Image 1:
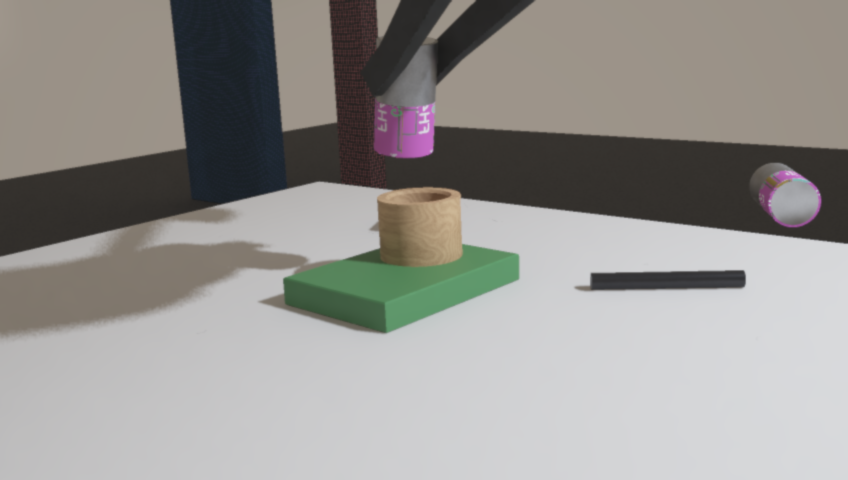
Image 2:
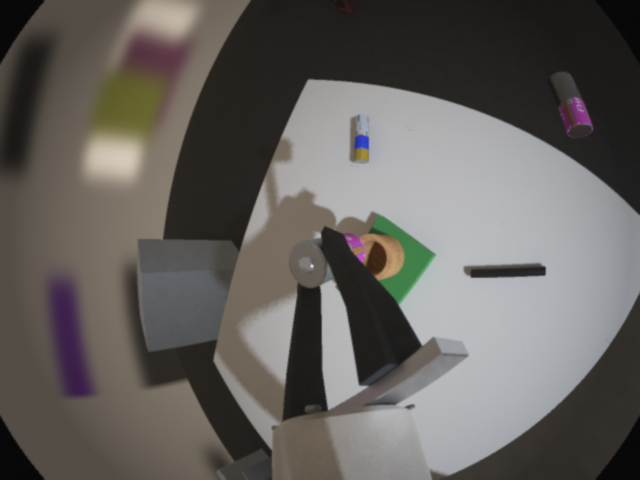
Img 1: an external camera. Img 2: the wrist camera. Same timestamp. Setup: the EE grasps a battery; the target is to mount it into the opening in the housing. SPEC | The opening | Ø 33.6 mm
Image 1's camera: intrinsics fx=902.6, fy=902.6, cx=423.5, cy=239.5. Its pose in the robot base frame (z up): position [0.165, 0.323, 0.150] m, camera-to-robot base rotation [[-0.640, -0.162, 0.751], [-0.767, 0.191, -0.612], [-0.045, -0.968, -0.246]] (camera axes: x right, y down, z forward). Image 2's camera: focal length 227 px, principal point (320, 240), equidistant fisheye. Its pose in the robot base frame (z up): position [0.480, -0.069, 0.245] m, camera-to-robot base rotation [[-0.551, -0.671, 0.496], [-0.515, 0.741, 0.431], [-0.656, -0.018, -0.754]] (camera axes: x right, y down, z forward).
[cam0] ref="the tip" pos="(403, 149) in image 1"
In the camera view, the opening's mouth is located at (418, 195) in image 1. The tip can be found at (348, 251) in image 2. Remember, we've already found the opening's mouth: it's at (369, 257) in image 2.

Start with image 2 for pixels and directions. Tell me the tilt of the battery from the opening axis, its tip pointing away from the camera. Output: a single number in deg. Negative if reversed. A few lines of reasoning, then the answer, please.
If it were straight, the battery would be seen about 34° from end-on
It's seen about 29° from end-on
Its back end leans 34 - 29 = 5° towards the camera, so its tip points away from the camera
Answer: 5

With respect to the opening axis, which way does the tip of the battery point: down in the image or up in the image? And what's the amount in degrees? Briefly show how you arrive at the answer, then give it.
Tip at (348, 251)
50 mm back along its center line: (315, 261)
If it were straight, that would be at (309, 252)
The difference has a component of 9.5 px down in the image
At about 1.39 px/mm, that's 9.5 / 1.39 = 6.8 mm
Its back end leans asin(6.8 / 50) = 8° that way, so its tip points up in the image
Answer: 8° up

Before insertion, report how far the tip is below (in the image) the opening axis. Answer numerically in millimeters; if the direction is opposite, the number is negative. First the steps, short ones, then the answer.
Tip at (348, 251), opening at (369, 257)
Gap along the axis ≈ 25.2 mm
Pushed straight in, it lands at (362, 250)
Its miss has a component of 7.6 px up in the image
Scale that way ≈ 1.02 px/mm
Offset = 7.6 / 1.02 = 7.5 mm
Answer: -7.5

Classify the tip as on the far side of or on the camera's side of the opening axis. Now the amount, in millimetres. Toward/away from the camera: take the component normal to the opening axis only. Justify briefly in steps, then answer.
Image 2: tip at (348, 251), opening at (369, 257)
Image 1: tip at (403, 149), opening at (418, 195)
Let g be the gap along the axis, d the offset away from image 2's camera, and s the offset downward in image 2
s ≈ -7.5 mm
In image 2 it looks 18.5 mm out along the axis: 0.48 g + 0.88 d + 0.03 s = 18.5
In image 1 it looks 26.3 mm out along the axis: 0.98 g + 0.01 d - 0.2 s = 26.3
Solving: g = 25.2 mm, d = 7.5 mm
Answer: 7.5 mm to the far side
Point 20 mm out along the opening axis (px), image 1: (416, 160)
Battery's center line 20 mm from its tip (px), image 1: (404, 114)
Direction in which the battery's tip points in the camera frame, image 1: [-0.04, 0.92, 0.38]
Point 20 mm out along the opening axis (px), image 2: (359, 258)
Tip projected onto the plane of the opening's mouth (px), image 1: (405, 193)
